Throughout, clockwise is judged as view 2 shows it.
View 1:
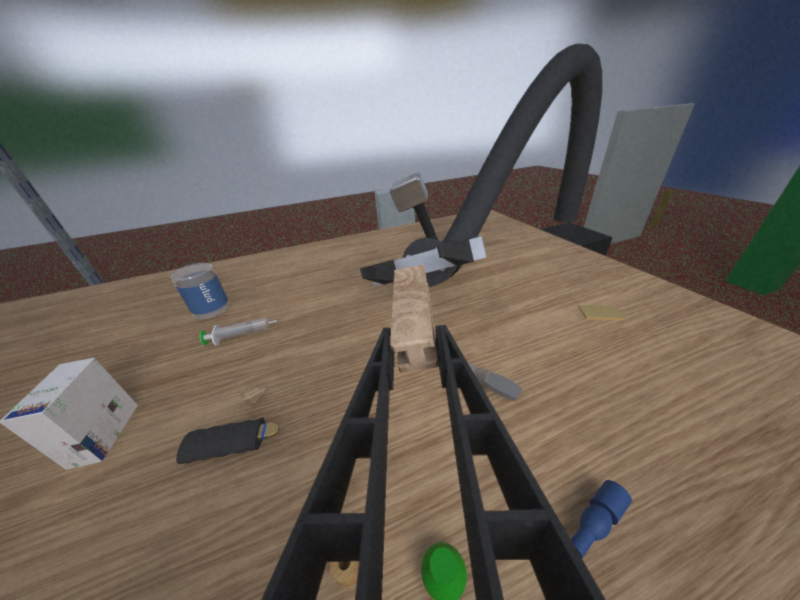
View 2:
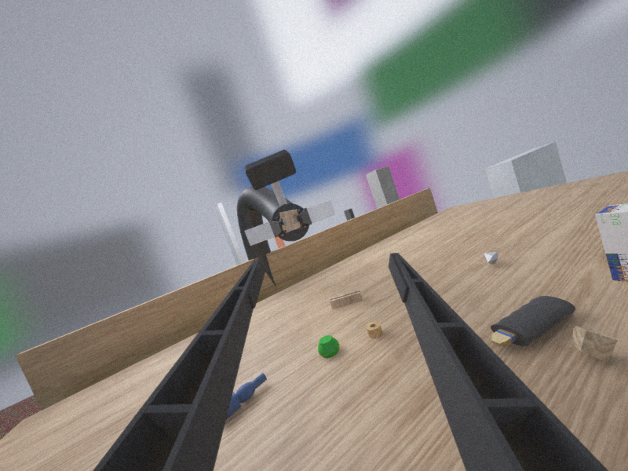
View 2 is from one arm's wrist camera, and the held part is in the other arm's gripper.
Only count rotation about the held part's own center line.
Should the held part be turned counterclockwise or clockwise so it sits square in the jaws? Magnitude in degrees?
Counterclockwise, 9°

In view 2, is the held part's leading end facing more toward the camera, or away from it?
Toward

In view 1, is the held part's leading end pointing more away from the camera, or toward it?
Away
